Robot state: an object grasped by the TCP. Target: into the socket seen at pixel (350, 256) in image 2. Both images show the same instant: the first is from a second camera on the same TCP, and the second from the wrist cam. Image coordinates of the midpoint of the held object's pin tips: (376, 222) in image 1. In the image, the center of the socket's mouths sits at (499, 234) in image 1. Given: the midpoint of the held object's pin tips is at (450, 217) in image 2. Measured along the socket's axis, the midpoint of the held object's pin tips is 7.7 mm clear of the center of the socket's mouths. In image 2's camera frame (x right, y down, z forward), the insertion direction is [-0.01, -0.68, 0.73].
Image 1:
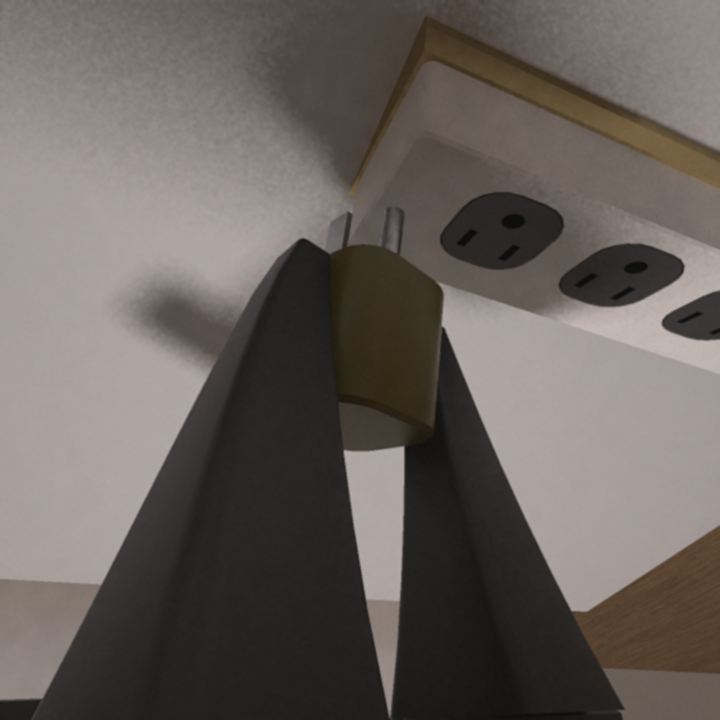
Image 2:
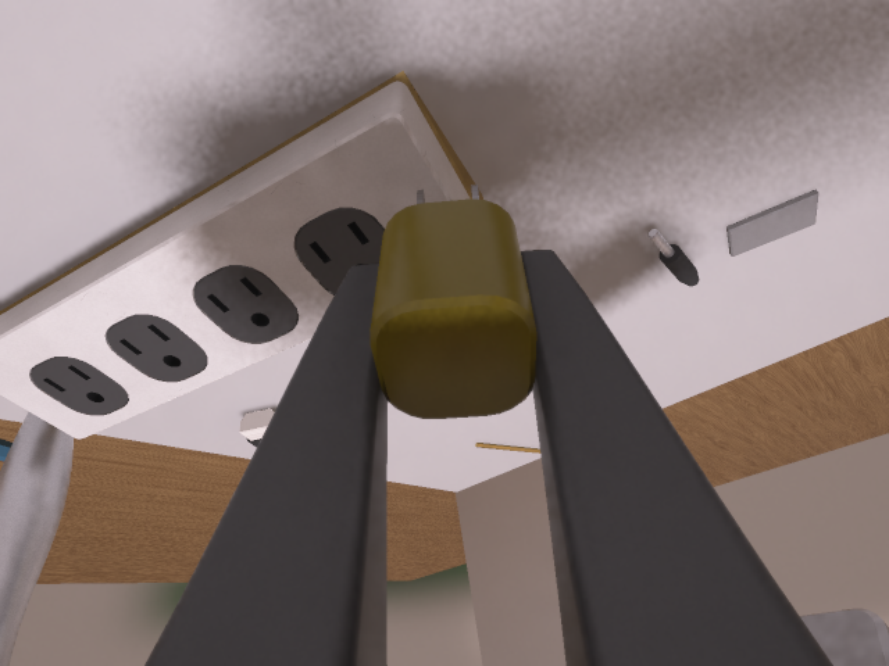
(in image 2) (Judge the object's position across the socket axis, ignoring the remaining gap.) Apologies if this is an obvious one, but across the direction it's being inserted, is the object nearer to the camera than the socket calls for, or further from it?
nearer

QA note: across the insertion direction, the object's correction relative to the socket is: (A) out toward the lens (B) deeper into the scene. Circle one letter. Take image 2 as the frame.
B

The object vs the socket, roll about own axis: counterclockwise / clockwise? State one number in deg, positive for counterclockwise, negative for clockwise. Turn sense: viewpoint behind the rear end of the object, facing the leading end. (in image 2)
-23

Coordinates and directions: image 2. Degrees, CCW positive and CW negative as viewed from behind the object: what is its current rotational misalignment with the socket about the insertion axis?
-23°

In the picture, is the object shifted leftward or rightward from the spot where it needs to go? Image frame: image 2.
It's shifted rightward.

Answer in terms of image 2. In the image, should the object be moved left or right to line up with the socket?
Left

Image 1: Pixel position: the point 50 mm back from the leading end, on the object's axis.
(346, 426)

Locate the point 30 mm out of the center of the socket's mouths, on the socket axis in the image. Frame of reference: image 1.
(496, 340)

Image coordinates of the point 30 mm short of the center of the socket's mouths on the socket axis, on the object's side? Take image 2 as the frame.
(335, 330)

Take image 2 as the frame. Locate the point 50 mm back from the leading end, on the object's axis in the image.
(455, 365)

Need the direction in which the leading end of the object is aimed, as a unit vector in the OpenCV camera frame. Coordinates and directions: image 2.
[-0.01, -0.68, 0.73]

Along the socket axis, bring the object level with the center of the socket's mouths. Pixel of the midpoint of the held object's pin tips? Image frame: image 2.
(449, 201)

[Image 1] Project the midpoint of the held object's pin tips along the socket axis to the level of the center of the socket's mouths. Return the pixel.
(379, 196)
